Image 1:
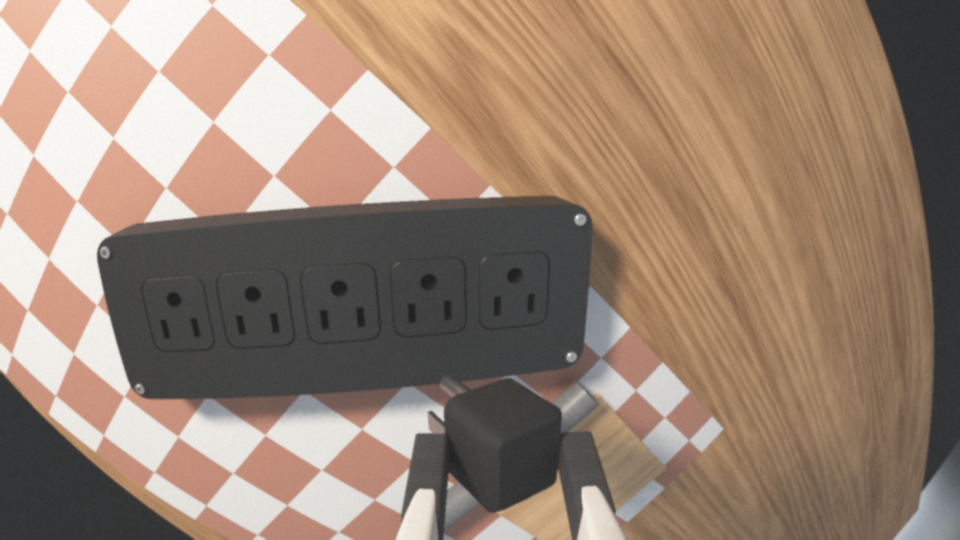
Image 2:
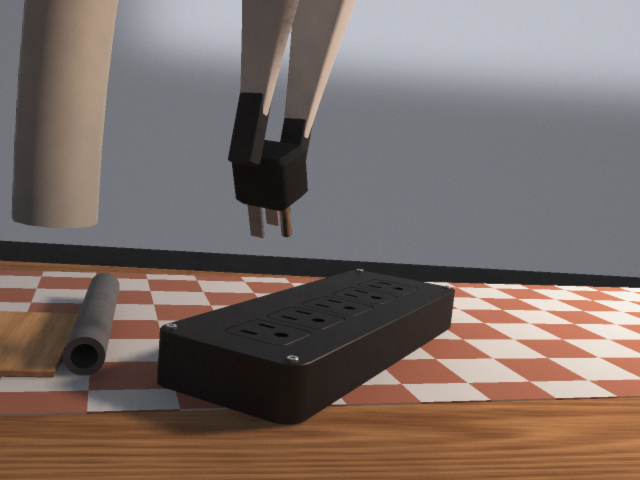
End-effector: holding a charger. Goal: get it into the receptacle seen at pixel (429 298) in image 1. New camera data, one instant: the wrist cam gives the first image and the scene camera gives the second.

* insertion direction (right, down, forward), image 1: [-0.22, -0.29, 0.93]
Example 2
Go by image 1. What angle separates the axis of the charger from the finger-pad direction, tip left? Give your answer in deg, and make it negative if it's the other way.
33
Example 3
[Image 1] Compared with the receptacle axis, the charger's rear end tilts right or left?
right
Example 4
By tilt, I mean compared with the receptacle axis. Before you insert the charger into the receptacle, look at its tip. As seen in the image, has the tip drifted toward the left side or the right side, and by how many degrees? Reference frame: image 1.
The left side, 21 degrees
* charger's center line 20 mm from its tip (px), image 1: (485, 430)
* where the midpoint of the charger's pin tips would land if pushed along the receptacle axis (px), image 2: (269, 308)
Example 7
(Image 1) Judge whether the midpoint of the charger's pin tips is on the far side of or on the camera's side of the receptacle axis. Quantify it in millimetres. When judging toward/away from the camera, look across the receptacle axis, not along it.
18.6 mm to the far side
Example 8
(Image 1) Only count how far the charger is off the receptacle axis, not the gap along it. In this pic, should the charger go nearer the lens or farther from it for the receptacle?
Nearer
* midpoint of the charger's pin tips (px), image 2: (275, 232)
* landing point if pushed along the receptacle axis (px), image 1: (432, 347)
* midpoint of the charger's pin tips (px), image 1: (447, 398)
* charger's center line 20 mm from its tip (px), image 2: (271, 191)
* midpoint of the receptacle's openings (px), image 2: (306, 317)
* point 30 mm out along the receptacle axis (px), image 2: (312, 249)
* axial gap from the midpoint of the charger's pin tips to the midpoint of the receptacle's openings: 34.5 mm
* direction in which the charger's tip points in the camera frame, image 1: [-0.55, -0.21, 0.81]
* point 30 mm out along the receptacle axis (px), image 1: (441, 334)
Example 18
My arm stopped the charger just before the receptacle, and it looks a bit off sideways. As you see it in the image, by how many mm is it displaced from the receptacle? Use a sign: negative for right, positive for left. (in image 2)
+16.7 mm
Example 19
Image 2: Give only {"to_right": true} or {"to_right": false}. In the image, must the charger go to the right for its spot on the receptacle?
{"to_right": true}
